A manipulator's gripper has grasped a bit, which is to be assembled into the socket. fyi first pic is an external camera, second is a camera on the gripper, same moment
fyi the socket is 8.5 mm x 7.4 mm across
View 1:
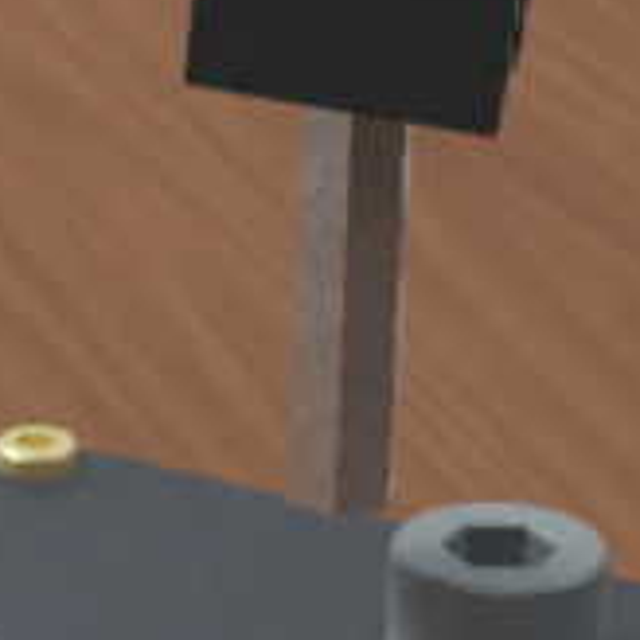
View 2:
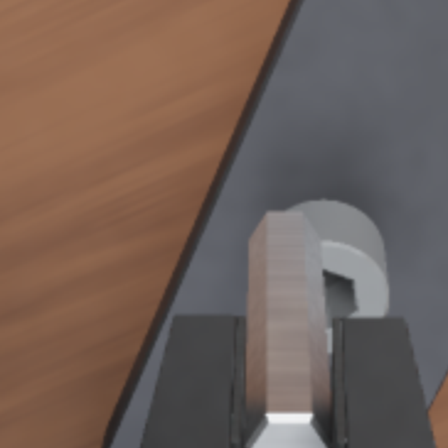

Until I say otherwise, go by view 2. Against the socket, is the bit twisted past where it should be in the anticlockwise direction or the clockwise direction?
anticlockwise
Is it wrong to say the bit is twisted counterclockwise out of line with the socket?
No
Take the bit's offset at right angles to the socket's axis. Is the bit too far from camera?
No
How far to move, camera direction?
11.1 mm away from the camera.
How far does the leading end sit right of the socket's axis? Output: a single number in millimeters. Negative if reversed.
-4.5
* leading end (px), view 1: (340, 500)
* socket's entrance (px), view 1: (500, 544)
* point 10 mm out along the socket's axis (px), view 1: (507, 414)
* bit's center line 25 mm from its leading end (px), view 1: (355, 159)
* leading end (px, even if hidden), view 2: (284, 237)
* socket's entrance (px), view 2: (324, 300)
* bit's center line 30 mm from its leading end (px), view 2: (288, 393)
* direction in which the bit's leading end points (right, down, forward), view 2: [0.01, -0.34, 0.94]
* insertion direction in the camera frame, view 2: [0.02, -0.33, 0.94]
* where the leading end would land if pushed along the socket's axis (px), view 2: (285, 218)
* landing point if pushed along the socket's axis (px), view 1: (338, 559)
